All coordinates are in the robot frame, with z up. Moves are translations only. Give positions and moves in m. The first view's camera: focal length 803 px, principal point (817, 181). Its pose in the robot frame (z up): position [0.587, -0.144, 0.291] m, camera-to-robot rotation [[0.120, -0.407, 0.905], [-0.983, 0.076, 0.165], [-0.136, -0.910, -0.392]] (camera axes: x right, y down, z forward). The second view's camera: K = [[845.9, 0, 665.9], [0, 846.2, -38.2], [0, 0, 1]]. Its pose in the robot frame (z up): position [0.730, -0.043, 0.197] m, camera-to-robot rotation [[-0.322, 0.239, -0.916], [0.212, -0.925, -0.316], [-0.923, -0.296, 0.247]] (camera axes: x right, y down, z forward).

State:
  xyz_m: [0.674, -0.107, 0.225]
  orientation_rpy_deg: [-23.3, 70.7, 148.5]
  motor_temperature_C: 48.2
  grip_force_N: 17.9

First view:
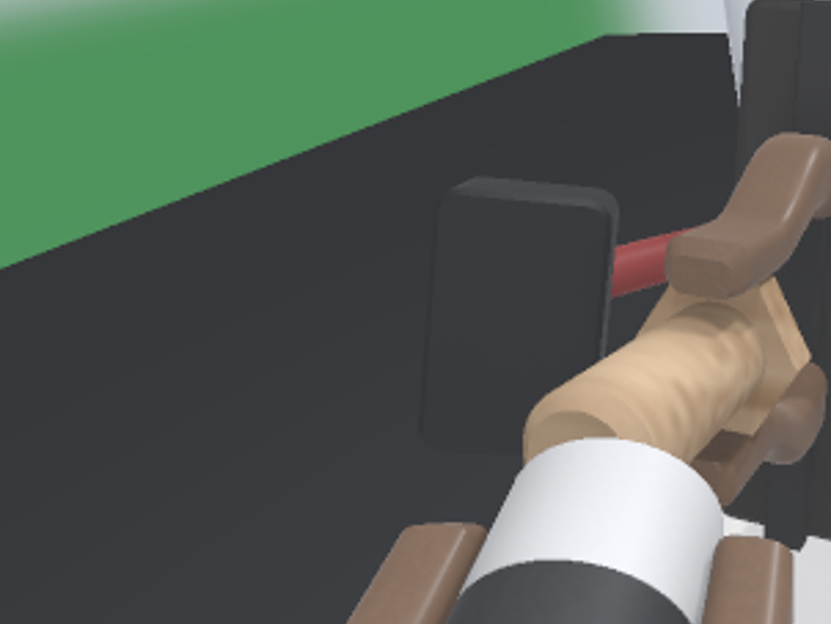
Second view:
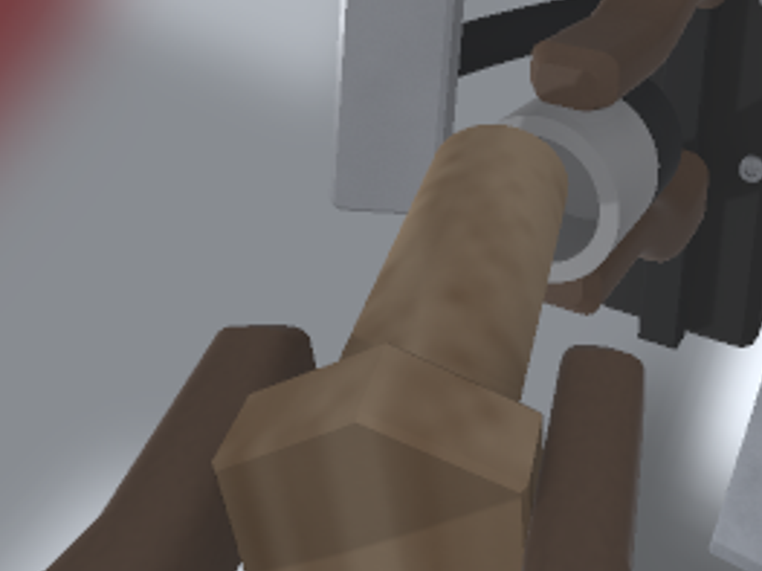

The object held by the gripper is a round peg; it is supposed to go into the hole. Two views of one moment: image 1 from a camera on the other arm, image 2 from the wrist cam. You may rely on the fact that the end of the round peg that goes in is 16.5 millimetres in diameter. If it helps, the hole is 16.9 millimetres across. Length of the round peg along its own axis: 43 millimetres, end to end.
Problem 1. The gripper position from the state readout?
[0.674, -0.107, 0.225]
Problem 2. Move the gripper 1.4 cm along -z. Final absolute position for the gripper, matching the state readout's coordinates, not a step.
[0.674, -0.107, 0.211]
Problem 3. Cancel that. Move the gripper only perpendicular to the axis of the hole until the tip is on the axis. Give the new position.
[0.674, -0.111, 0.221]
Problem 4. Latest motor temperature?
48.2 C
